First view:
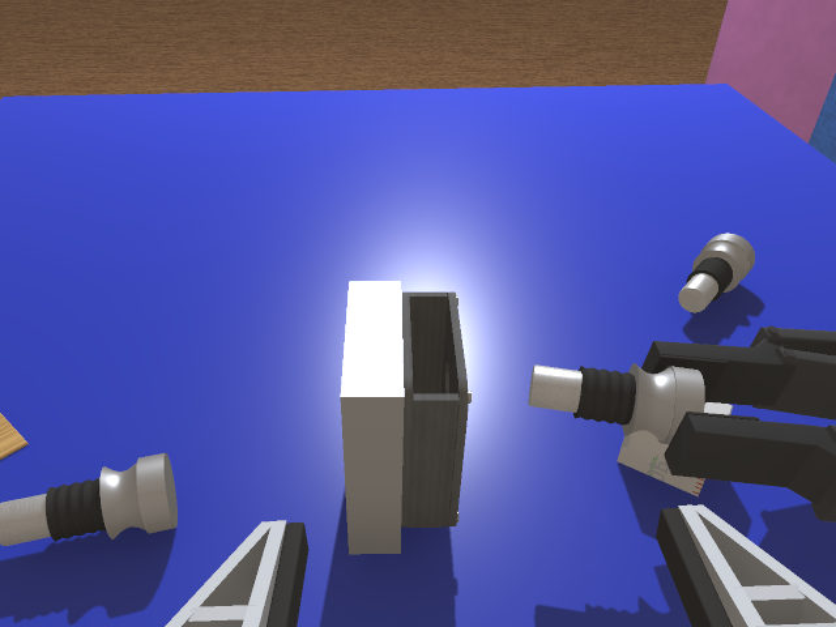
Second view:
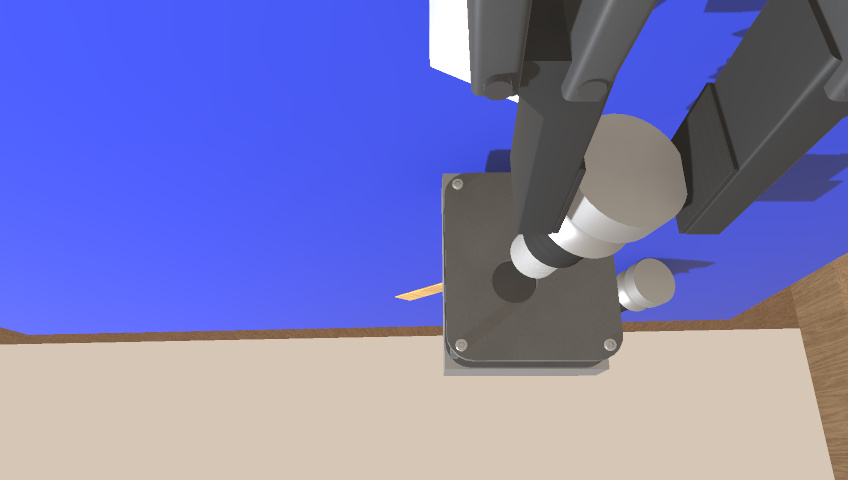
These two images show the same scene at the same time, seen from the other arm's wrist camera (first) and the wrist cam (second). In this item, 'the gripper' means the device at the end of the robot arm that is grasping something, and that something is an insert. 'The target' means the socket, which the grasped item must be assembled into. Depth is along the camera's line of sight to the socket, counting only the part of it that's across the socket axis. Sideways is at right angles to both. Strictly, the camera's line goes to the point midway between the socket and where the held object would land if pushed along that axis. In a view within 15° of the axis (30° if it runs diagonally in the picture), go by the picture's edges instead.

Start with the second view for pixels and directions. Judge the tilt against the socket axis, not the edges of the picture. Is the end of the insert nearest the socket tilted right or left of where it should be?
left
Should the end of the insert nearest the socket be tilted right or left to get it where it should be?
right
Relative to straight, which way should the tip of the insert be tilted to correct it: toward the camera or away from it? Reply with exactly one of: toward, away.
away
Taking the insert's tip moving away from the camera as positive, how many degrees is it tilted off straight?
-6°
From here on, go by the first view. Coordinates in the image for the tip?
(531, 385)
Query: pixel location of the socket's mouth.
(455, 382)
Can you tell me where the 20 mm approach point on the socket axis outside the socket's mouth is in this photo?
(504, 382)
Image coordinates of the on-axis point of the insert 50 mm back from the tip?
(658, 403)
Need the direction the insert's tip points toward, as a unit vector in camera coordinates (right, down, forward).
[-0.98, -0.13, 0.11]
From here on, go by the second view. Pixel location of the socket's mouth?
(514, 280)
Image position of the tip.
(533, 255)
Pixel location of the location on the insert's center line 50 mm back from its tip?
(604, 191)
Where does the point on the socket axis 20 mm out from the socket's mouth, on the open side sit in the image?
(522, 264)
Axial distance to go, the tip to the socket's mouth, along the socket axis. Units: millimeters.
30.5 mm
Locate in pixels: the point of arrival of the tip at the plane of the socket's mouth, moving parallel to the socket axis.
(519, 281)
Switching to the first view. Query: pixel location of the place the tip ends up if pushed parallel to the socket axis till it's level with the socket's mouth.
(455, 385)
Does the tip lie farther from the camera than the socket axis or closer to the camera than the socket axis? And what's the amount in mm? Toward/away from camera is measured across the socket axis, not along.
closer, 1.6 mm
